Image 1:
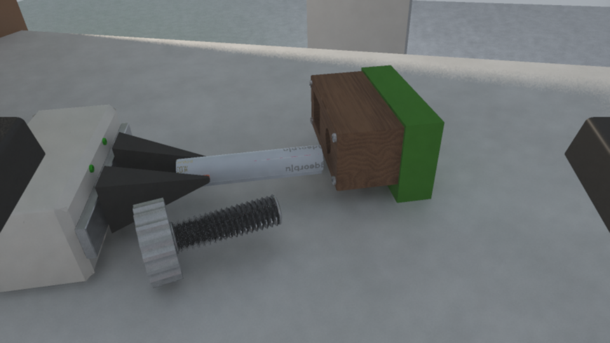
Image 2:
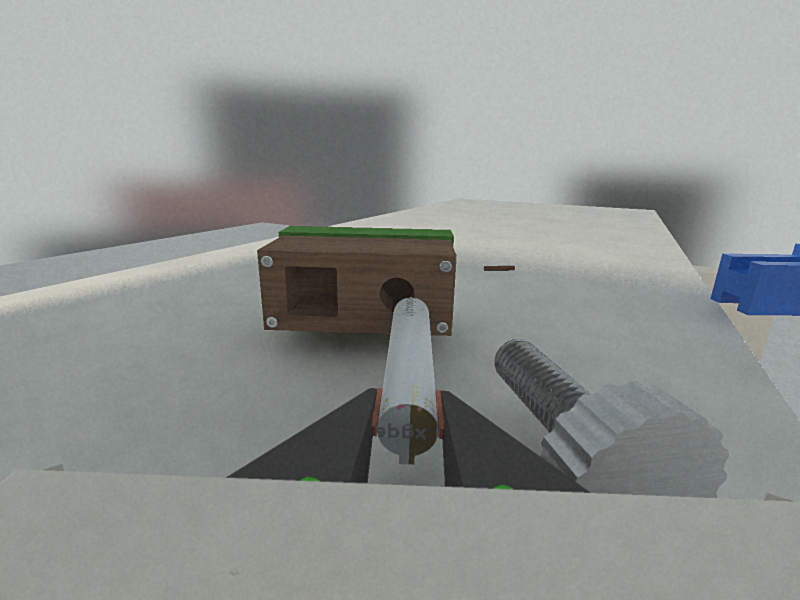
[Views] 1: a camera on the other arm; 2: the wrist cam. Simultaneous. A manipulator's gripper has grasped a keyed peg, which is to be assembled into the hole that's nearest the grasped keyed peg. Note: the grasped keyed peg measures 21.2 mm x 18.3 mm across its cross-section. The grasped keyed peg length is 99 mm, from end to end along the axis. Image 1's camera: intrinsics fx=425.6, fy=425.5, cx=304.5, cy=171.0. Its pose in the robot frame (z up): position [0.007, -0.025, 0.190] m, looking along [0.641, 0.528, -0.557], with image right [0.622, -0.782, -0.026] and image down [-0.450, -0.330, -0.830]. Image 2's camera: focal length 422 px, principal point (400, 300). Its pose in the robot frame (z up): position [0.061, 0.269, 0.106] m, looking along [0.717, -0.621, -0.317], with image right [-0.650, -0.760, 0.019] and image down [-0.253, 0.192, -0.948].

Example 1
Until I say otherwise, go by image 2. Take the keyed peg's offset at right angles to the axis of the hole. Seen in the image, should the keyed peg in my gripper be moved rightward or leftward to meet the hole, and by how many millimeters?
Leftward, 8.2 mm
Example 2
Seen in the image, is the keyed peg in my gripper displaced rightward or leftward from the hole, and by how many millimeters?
Rightward, 8.2 mm
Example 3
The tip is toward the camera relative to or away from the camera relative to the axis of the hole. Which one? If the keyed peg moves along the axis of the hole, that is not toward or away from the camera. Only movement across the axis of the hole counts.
away
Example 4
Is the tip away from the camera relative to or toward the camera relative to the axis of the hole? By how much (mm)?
away, 8.0 mm
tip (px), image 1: (321, 157)
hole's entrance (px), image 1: (327, 141)
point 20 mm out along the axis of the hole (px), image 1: (300, 143)
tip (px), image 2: (411, 314)
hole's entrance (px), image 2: (397, 294)
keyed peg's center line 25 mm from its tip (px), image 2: (410, 333)
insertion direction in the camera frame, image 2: [0.04, -0.32, 0.95]
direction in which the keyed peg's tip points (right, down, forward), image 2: [0.04, -0.32, 0.95]
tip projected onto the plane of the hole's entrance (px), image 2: (411, 310)
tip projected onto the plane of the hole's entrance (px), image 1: (330, 156)
